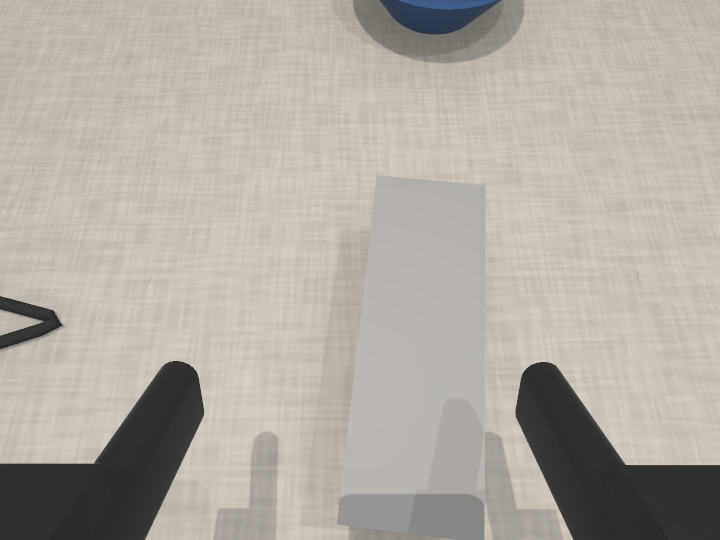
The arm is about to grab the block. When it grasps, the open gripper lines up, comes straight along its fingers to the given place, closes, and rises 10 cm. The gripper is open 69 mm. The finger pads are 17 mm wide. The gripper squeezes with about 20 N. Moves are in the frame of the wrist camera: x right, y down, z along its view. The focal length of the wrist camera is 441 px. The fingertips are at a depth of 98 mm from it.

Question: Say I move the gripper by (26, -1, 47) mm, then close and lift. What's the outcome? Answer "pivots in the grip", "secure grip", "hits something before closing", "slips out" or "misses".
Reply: secure grip

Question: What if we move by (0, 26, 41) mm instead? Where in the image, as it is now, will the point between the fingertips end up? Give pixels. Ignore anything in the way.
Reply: (359, 437)
